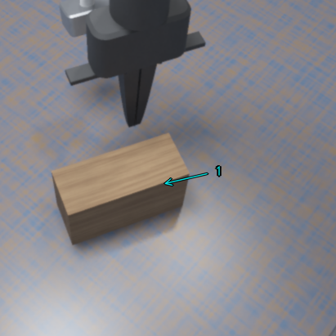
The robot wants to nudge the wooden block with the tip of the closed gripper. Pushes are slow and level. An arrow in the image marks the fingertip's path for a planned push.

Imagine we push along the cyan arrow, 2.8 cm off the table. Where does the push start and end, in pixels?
From (207, 173) to (165, 183)

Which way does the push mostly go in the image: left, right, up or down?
left

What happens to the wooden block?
It slides along with almost no turn.
